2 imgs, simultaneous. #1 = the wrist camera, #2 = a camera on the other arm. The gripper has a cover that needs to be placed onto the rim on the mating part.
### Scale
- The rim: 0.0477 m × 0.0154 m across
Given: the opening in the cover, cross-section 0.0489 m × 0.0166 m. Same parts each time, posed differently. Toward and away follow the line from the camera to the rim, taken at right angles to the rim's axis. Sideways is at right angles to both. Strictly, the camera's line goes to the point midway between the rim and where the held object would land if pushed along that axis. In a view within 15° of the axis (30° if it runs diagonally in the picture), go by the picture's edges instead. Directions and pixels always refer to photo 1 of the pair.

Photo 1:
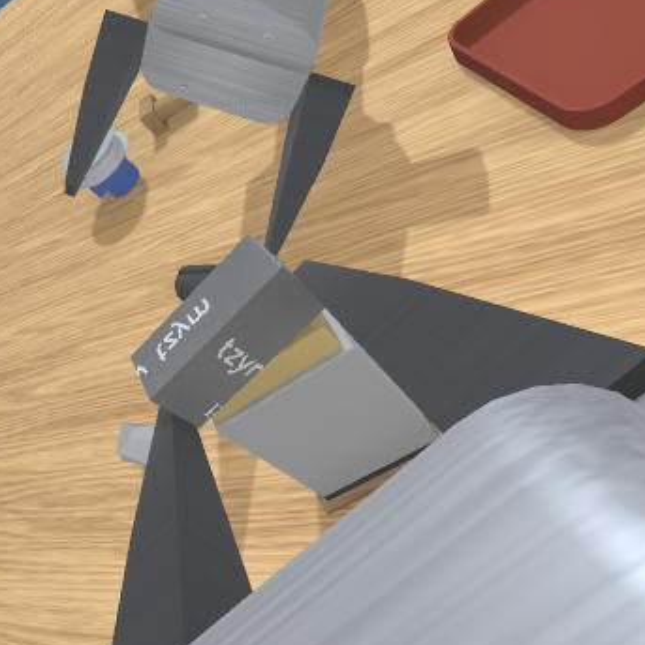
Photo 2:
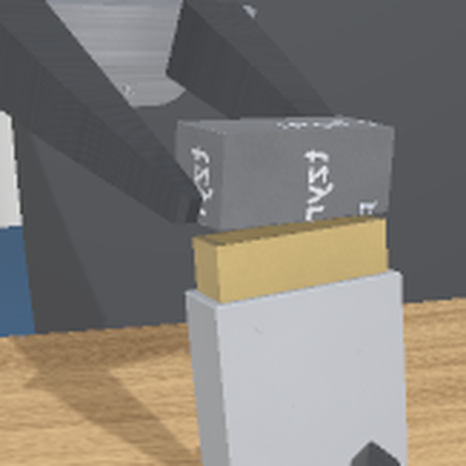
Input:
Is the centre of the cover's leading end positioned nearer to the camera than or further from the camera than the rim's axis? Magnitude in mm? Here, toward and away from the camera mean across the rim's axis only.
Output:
nearer, 2 mm
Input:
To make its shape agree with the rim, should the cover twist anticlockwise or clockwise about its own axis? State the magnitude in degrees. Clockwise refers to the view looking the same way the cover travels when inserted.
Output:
clockwise, 11 degrees
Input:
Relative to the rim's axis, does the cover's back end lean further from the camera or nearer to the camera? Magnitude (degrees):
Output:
further, 7 degrees
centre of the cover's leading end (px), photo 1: (246, 349)

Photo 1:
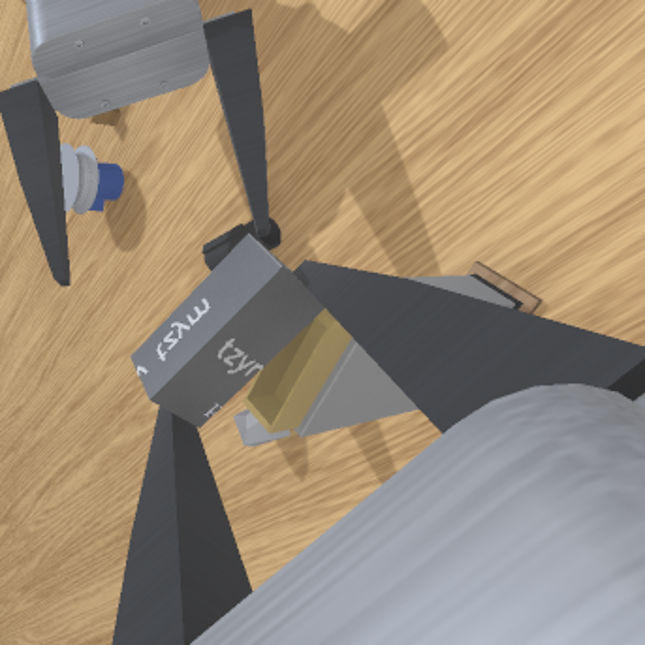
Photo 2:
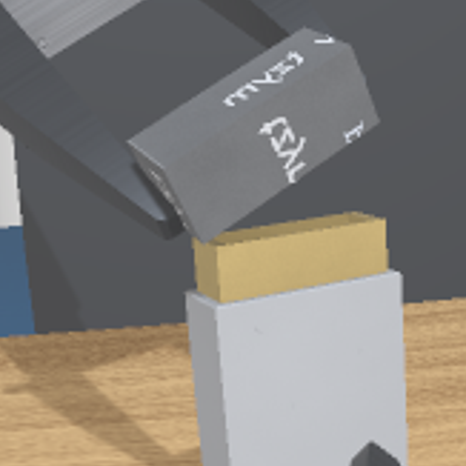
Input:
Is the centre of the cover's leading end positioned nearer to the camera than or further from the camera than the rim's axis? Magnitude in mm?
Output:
nearer, 1 mm
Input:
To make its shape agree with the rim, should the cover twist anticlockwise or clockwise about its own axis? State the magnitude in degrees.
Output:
0 degrees
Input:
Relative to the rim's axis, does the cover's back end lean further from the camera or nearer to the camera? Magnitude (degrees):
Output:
nearer, 10 degrees
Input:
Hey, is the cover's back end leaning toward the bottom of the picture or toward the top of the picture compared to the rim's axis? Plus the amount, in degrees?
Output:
up, 29 degrees
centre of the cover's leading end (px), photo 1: (246, 349)

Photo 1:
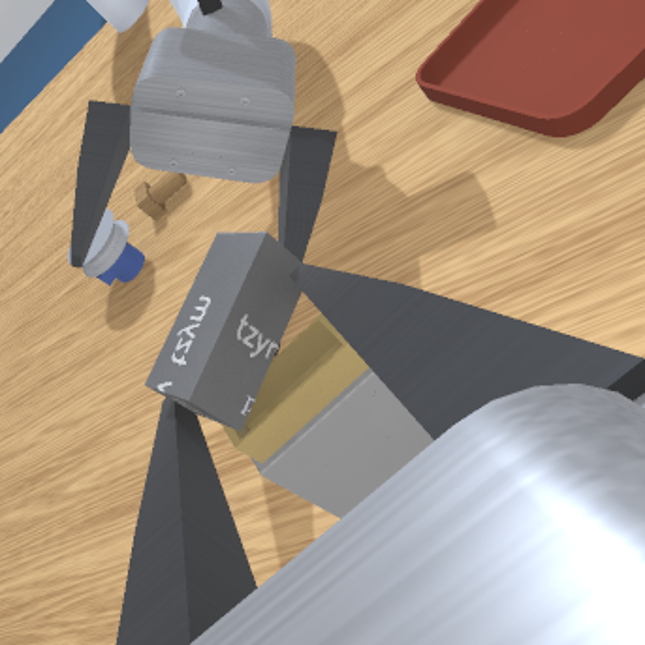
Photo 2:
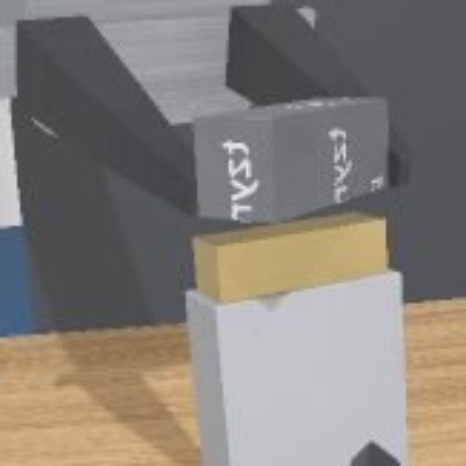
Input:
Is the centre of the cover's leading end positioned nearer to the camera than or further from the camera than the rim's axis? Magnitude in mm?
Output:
further, 10 mm
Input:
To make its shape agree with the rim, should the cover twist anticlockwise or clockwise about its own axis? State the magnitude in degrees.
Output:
clockwise, 30 degrees
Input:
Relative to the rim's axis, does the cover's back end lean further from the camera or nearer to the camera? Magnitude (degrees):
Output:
further, 1 degree
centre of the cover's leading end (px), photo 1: (252, 343)

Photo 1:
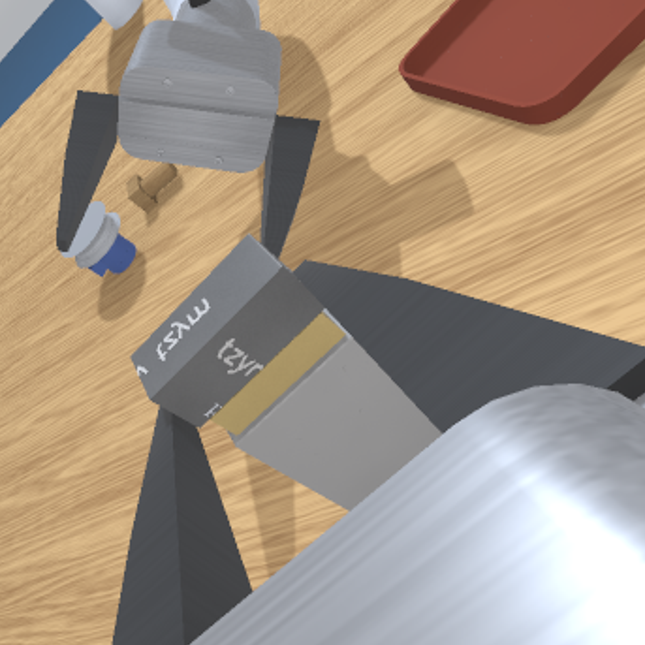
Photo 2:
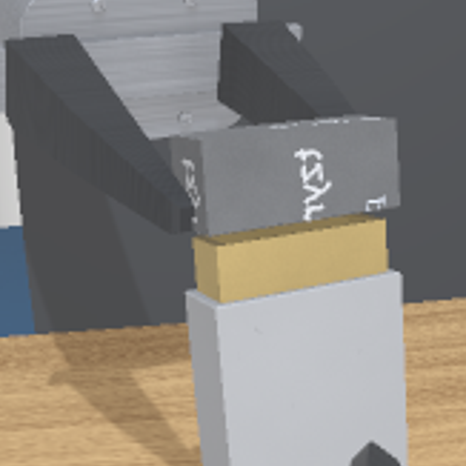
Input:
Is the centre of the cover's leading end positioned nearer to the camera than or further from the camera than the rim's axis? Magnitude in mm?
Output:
0 mm
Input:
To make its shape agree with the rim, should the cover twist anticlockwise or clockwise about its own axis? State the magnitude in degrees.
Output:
0 degrees
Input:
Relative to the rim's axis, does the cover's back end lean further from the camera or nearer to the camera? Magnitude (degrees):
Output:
0 degrees
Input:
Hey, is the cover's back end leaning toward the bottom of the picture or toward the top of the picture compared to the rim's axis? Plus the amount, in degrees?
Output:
0 degrees
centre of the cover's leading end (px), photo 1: (246, 349)

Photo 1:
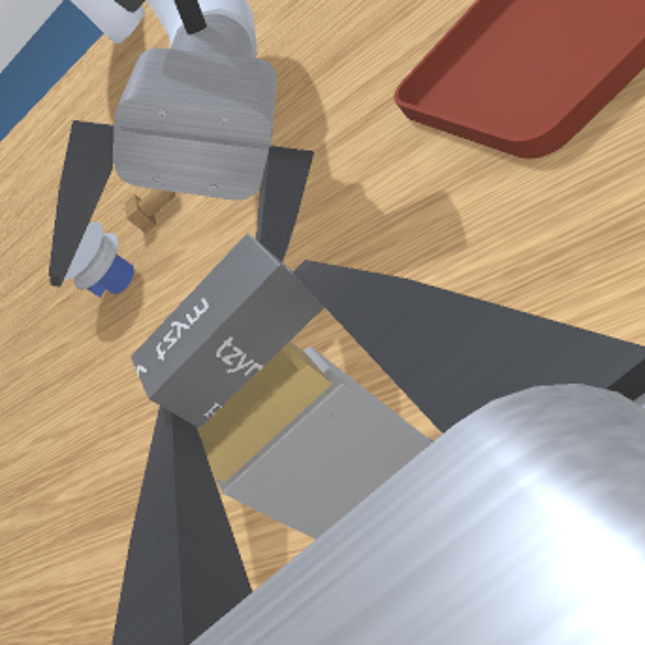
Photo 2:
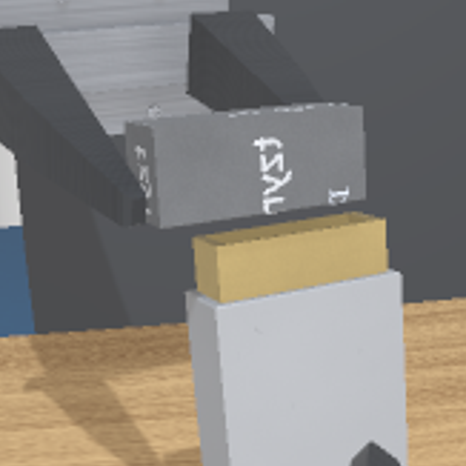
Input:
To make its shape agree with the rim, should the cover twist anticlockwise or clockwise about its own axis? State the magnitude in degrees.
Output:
0 degrees
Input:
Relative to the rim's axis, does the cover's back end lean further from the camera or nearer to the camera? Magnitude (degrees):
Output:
further, 1 degree
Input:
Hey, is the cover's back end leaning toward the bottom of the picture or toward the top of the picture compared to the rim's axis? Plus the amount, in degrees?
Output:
0 degrees
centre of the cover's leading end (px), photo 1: (246, 349)

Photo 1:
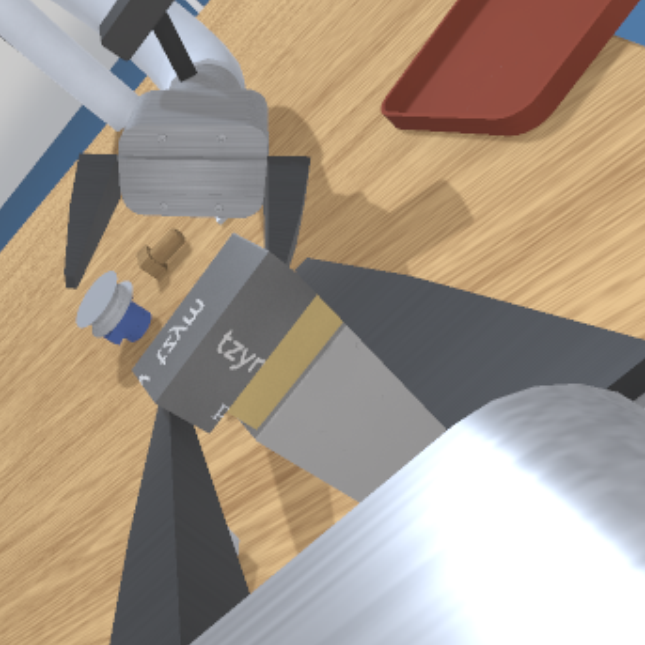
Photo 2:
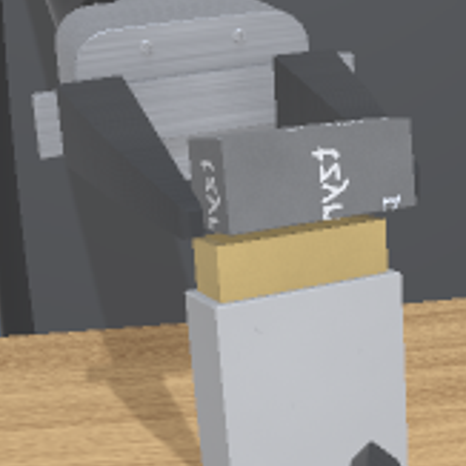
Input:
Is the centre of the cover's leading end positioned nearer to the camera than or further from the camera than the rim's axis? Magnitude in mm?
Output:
0 mm
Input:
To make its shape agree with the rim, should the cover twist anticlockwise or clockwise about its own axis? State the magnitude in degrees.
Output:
clockwise, 1 degree
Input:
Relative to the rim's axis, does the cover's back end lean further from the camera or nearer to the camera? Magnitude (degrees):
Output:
nearer, 3 degrees
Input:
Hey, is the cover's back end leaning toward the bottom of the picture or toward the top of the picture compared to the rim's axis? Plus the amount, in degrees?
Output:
0 degrees
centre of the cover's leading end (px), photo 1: (246, 349)
